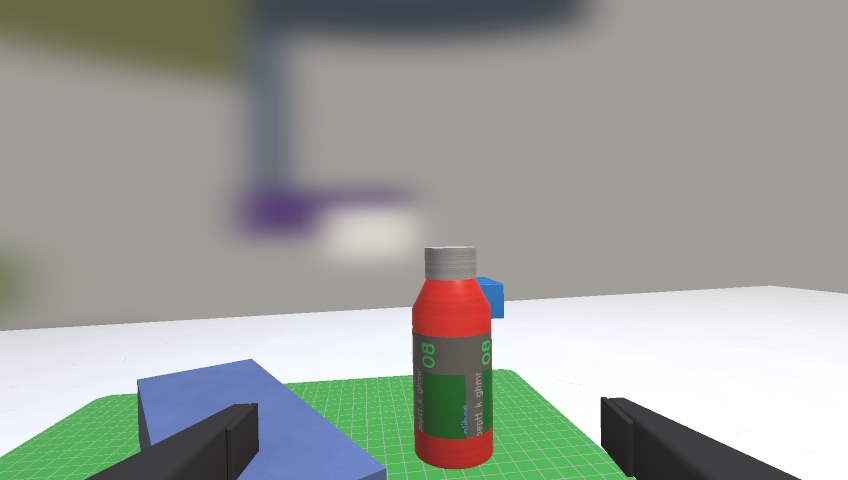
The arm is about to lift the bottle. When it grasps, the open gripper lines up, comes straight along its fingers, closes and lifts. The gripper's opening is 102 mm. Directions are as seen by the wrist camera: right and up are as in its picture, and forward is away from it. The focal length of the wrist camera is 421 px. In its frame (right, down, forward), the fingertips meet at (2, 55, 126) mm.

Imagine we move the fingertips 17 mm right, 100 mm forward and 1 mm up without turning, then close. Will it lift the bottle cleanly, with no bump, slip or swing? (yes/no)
yes

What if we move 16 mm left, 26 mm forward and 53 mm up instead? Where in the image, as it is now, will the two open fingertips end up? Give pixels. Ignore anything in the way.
(244, 248) and (526, 243)

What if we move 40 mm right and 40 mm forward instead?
(399, 382) and (659, 377)

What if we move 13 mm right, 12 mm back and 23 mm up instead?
(288, 360) and (665, 354)

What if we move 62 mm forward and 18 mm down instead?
(313, 404) and (541, 401)

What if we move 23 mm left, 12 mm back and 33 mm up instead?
(159, 325) and (534, 318)

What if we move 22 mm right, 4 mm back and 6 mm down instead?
(329, 453) and (682, 447)
